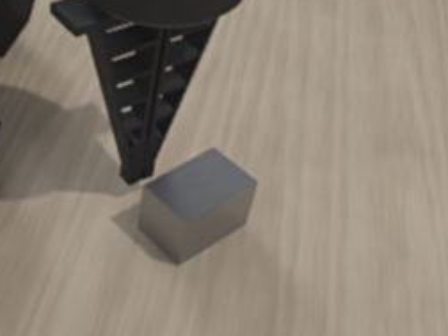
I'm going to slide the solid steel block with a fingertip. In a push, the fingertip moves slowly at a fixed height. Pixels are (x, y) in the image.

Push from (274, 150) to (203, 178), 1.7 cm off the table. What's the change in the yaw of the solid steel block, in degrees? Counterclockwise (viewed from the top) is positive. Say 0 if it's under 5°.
16
